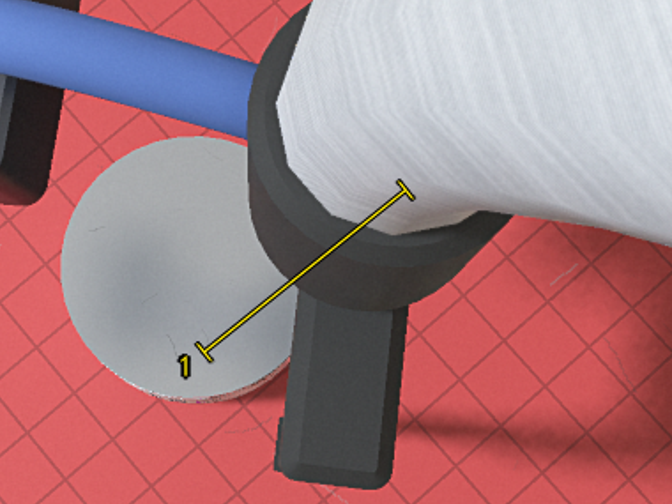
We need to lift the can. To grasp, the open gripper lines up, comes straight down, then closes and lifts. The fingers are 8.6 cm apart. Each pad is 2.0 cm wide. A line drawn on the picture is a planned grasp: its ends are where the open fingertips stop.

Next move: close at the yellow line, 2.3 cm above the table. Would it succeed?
No.
